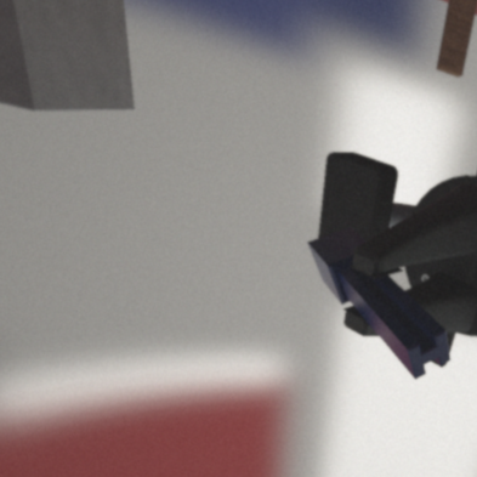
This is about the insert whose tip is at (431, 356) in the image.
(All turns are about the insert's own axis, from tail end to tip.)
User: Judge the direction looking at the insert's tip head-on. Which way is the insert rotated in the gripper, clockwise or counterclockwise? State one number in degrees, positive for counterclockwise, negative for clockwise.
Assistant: +25.1
